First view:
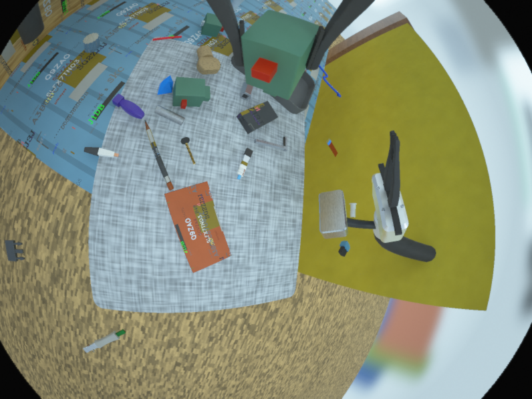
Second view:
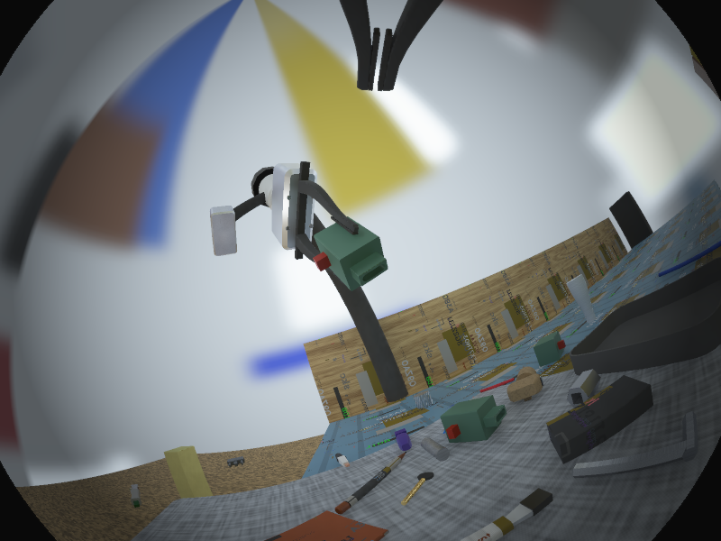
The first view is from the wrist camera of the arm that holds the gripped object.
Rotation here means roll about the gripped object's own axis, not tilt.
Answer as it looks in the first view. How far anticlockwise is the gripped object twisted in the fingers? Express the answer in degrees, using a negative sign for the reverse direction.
-25
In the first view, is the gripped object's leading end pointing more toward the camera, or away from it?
away
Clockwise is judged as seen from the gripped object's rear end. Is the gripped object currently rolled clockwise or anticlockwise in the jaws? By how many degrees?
clockwise, 25 degrees
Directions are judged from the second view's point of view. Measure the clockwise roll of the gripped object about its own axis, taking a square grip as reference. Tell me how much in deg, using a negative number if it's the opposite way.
-25
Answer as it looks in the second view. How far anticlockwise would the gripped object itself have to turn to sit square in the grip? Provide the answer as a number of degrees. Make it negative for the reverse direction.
-25
